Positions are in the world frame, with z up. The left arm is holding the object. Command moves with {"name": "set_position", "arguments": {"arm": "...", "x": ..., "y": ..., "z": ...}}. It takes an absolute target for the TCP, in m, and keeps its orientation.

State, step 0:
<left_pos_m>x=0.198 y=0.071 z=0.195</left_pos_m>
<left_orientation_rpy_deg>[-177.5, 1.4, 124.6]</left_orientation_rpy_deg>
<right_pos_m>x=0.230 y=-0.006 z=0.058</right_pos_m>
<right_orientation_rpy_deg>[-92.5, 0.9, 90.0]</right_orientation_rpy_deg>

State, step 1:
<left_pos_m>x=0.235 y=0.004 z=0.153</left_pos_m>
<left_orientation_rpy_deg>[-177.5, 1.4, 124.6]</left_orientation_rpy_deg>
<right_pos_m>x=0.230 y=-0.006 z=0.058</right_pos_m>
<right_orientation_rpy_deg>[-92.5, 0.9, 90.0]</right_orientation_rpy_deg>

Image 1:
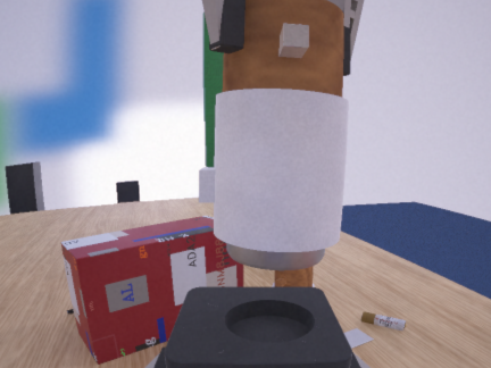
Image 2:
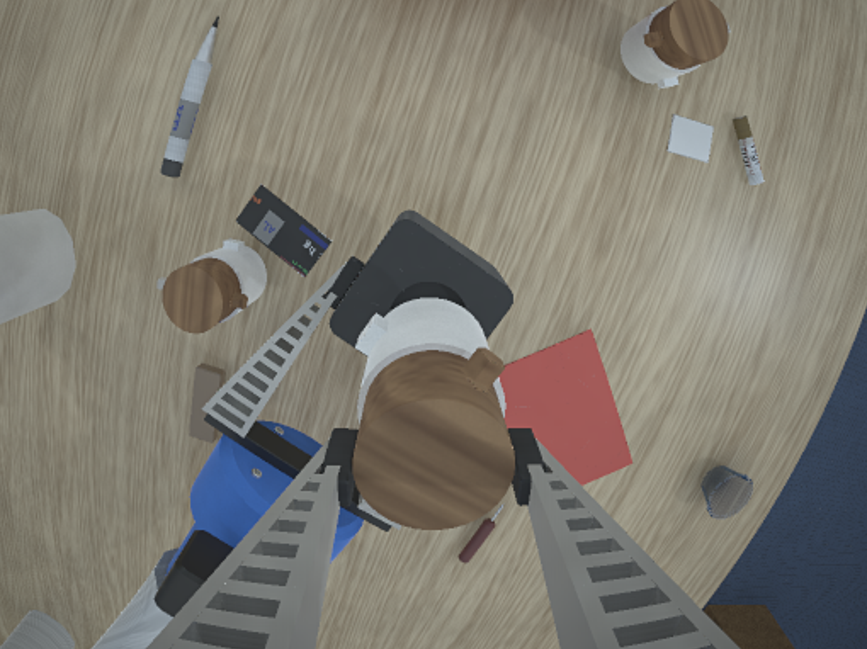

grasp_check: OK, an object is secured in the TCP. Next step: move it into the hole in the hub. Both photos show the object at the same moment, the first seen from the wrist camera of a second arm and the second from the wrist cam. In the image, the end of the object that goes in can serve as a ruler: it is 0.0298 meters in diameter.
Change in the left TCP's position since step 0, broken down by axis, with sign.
x=0.037 y=-0.067 z=-0.042
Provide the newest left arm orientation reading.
[-177.5, 1.4, 124.6]
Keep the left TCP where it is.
{"name": "set_position", "arguments": {"arm": "left", "x": 0.235, "y": 0.004, "z": 0.153}}
